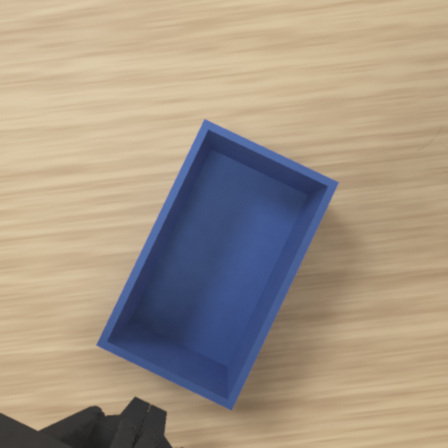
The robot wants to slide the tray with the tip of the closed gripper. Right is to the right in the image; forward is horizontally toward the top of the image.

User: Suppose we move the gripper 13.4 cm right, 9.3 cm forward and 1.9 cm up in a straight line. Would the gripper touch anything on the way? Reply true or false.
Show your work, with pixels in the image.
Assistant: Path of the gripper's tip: (143, 420) to (432, 234)
Height above the table: 4.4 cm to 6.4 cm
After 1.9 cm, a finger hits the tray at (180, 383).
Answer: true
